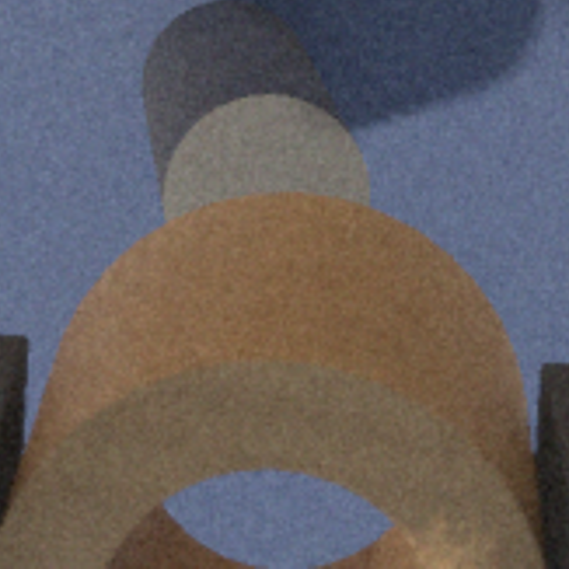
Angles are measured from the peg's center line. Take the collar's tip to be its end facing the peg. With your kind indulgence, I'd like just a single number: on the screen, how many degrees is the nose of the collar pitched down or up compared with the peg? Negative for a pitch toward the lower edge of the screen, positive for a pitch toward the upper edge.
+4°
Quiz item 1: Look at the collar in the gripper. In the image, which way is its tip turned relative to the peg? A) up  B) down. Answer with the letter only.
A
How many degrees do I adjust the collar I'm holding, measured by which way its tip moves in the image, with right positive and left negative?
-6°
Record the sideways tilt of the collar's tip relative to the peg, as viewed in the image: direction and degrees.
Right, 6°
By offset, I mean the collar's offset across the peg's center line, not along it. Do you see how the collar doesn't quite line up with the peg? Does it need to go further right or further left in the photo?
It needs to go further right.
